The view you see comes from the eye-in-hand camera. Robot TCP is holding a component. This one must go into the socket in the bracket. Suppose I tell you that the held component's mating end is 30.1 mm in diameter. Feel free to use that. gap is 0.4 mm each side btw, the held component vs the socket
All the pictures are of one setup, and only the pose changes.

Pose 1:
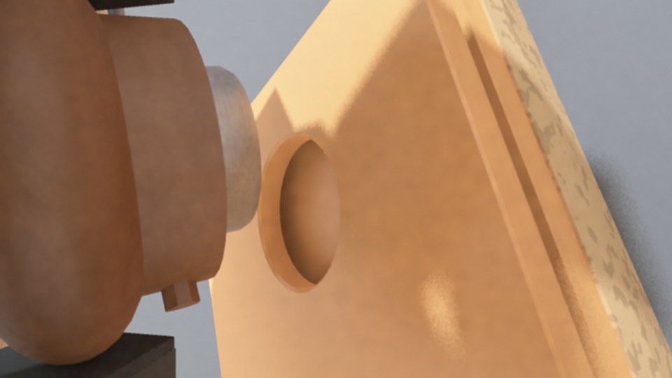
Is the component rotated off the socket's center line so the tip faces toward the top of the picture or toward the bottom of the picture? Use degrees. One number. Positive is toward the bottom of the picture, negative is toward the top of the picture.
-8

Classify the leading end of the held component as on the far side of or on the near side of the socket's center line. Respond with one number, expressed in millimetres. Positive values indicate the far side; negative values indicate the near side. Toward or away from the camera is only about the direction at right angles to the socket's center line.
1.1

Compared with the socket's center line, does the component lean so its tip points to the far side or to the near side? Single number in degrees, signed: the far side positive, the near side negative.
-5

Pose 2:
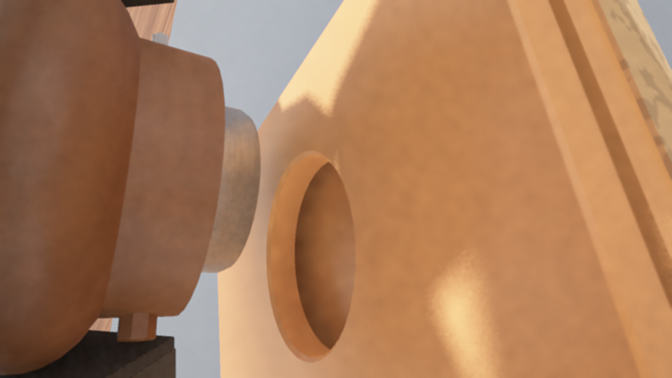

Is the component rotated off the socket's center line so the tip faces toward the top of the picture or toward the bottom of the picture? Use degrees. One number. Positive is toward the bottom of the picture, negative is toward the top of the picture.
4

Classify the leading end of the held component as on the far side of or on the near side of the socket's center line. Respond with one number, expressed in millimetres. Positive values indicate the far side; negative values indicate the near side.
17.1

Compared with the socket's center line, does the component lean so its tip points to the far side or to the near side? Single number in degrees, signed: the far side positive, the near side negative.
2

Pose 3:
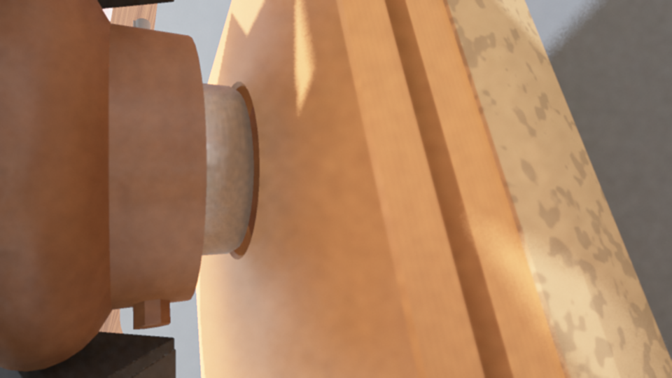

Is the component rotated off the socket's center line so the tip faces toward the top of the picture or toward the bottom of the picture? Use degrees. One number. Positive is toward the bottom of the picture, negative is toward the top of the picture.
0

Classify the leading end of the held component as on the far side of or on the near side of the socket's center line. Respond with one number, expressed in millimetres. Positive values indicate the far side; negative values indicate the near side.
-0.1

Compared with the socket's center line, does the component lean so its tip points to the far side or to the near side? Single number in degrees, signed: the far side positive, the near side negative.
0

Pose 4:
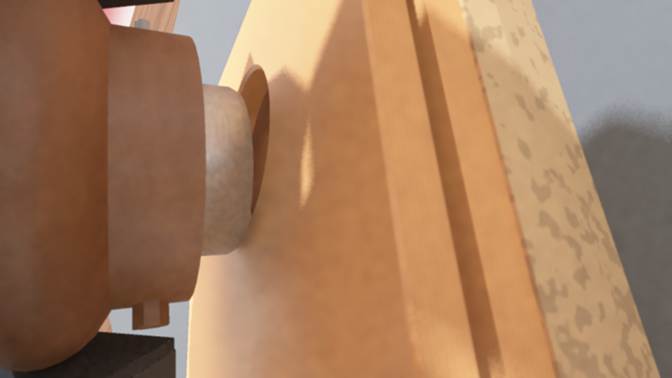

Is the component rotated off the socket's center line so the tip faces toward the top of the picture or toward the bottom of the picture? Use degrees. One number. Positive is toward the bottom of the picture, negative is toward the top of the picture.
-6

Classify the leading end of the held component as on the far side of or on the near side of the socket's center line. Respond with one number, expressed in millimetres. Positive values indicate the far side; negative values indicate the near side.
-2.4

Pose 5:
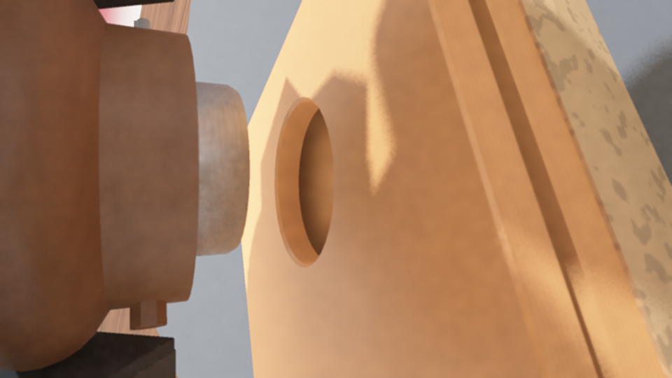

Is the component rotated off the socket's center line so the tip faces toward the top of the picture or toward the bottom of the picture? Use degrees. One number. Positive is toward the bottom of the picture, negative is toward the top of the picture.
0

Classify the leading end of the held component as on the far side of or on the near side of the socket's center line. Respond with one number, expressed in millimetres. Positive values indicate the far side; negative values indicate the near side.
1.2

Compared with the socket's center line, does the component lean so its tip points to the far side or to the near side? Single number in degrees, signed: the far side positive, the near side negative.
0

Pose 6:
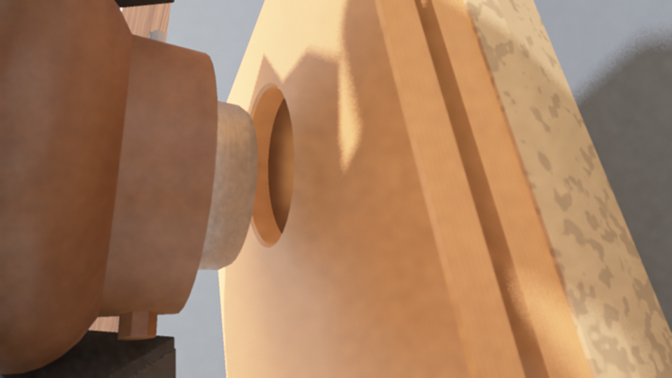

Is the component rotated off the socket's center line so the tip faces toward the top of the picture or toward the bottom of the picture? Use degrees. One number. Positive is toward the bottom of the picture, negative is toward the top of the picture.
6

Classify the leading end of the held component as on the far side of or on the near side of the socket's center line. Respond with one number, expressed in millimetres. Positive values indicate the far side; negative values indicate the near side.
-2.8

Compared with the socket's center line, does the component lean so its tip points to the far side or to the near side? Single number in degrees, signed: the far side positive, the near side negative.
2

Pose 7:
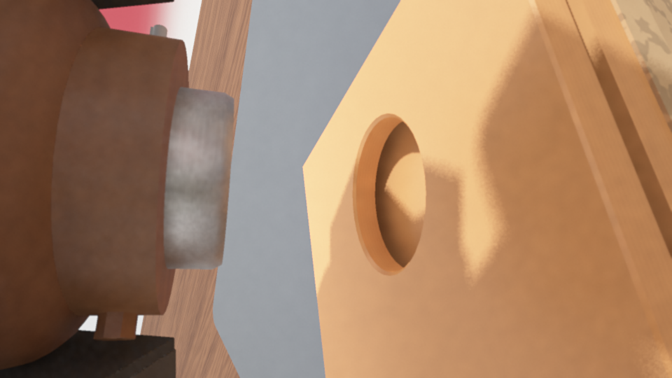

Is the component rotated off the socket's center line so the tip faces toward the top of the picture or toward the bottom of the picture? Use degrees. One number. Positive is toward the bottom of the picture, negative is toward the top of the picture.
4

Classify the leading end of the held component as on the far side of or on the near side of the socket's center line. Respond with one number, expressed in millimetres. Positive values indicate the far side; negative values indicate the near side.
-1.2

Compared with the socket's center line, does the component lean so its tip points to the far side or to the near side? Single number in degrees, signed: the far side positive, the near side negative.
-4

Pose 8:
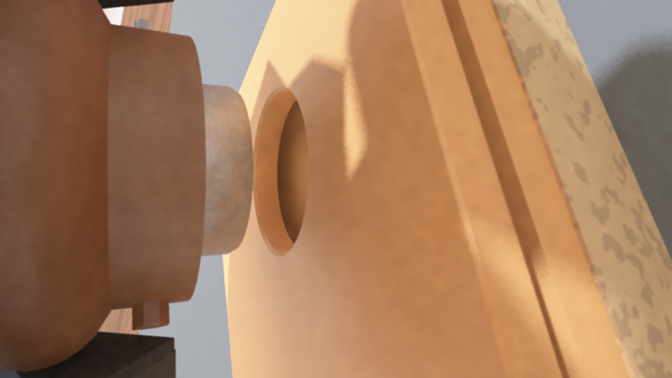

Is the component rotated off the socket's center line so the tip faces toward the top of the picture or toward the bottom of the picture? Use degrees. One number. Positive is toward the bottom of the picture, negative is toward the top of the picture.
0

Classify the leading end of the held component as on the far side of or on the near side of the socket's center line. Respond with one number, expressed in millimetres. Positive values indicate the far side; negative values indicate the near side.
0.0

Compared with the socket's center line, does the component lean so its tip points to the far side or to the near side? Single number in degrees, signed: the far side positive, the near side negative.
0
